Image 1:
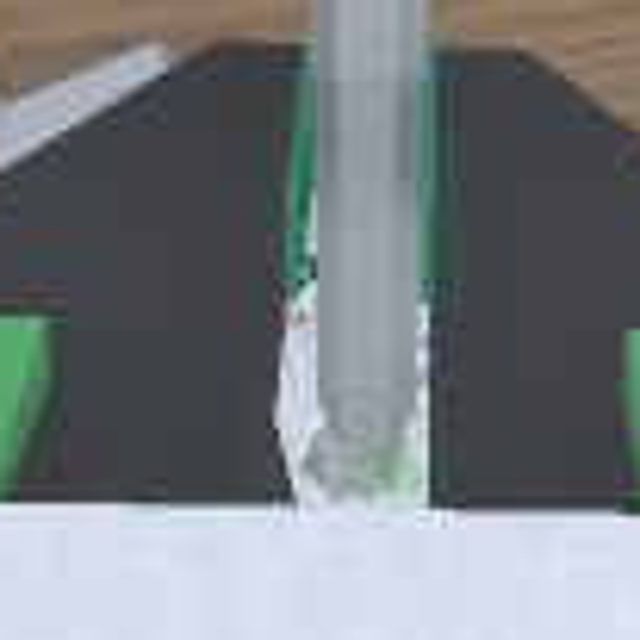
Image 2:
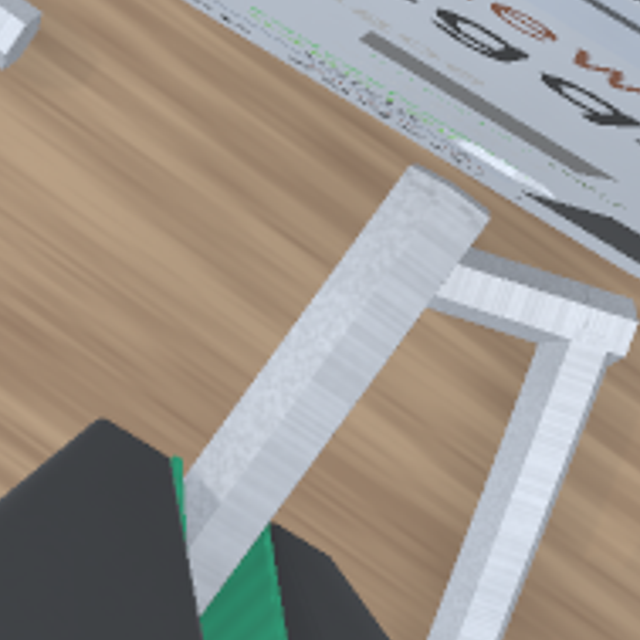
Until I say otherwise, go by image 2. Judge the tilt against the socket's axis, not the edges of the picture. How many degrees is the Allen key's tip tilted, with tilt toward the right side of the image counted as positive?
2°
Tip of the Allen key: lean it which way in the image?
Left
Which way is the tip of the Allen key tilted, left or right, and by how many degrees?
Right, 2 degrees
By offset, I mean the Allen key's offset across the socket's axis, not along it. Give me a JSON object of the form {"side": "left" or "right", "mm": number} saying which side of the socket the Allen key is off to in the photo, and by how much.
{"side": "left", "mm": 1}
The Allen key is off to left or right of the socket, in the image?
Left
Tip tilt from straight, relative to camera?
5° away from the camera.
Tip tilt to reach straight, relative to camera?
5° toward the camera.
